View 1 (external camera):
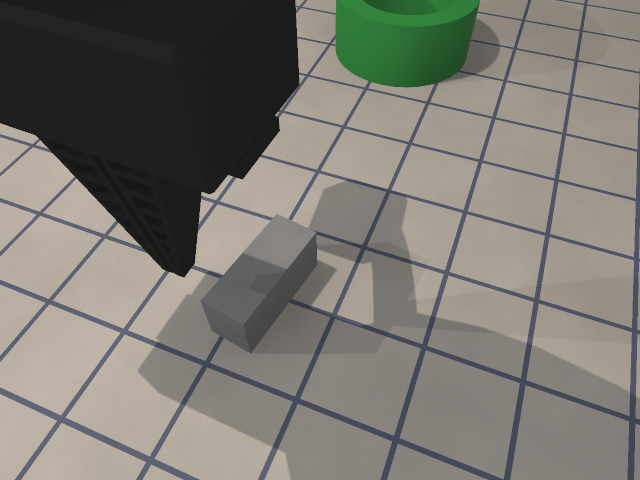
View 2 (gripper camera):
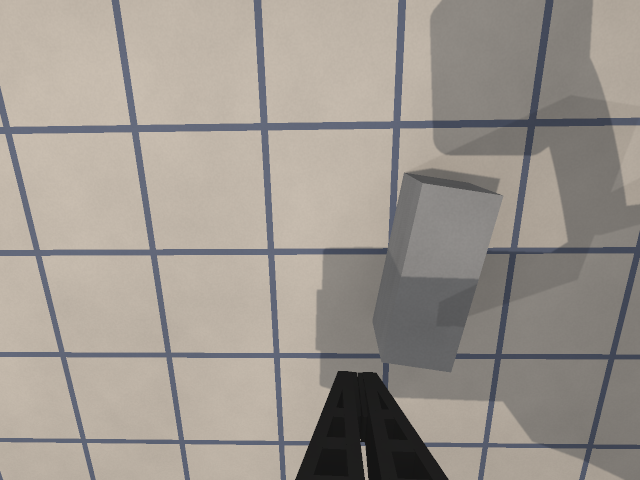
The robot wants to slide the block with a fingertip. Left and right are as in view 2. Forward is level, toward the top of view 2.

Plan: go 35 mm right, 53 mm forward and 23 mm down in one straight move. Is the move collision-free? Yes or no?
No
